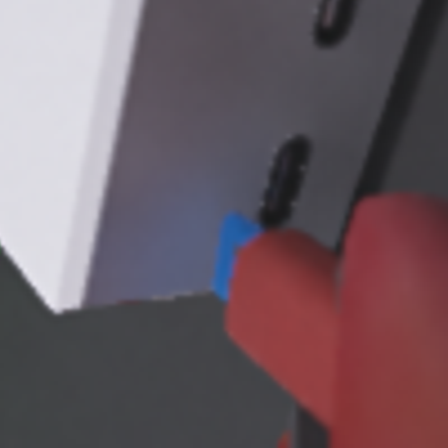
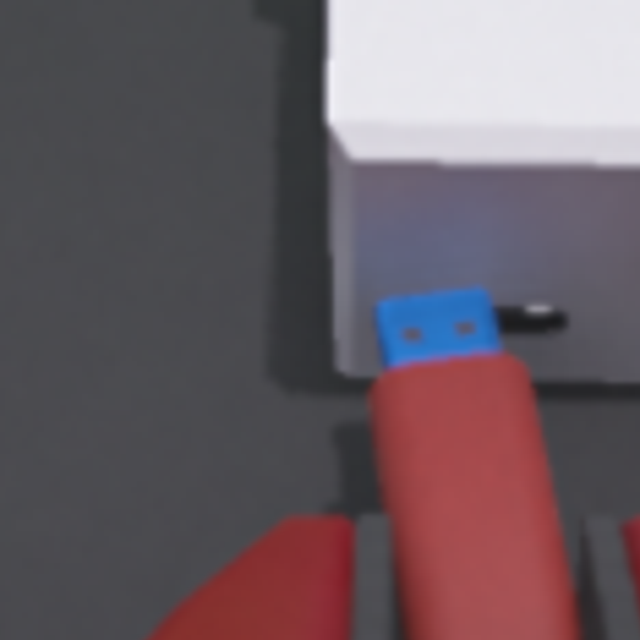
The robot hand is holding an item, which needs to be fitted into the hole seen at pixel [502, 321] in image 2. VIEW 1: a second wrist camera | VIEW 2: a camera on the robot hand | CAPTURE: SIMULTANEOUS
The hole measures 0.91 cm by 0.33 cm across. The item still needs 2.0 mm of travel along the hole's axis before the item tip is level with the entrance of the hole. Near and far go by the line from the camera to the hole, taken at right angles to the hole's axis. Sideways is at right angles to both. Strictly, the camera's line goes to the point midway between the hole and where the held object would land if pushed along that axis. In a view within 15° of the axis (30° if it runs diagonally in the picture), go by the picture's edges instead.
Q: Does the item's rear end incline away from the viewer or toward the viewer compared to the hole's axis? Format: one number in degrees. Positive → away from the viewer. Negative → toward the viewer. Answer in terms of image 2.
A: -3

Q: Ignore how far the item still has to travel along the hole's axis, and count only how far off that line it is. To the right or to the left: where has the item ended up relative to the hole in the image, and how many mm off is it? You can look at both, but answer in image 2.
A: To the left, 5 mm

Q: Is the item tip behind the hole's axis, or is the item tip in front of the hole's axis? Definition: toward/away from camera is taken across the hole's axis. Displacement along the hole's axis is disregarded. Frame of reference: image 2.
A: In front

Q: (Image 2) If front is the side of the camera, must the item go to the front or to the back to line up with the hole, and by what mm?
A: To the back, 7 mm.

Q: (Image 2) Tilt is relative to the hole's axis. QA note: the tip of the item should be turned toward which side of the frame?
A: Right
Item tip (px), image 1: (227, 252)
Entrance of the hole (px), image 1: (284, 184)
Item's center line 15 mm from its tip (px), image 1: (319, 327)
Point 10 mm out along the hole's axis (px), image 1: (347, 240)
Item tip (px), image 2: (431, 301)
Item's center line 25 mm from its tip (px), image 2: (490, 634)
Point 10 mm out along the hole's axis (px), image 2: (505, 443)
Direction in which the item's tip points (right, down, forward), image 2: [-0.13, -0.92, 0.36]
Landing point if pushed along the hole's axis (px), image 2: (431, 276)
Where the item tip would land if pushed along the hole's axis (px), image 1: (216, 241)
